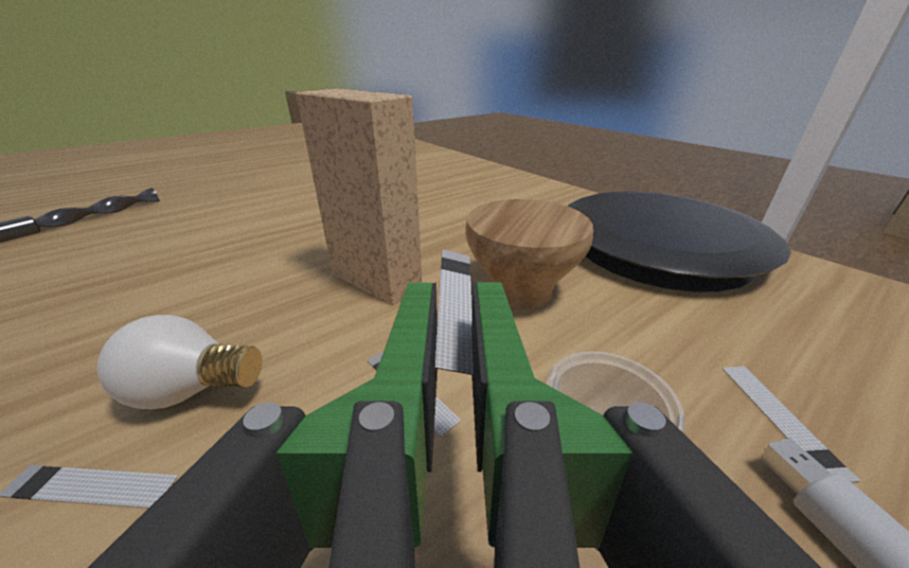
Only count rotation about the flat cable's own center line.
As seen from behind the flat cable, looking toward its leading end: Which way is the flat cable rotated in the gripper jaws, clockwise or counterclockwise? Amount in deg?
Clockwise, 16°
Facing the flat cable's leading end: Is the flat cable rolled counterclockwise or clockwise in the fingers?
Counterclockwise
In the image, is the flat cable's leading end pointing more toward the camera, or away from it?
Away
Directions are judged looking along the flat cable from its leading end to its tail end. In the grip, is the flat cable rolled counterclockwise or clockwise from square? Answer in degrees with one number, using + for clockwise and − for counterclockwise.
-16
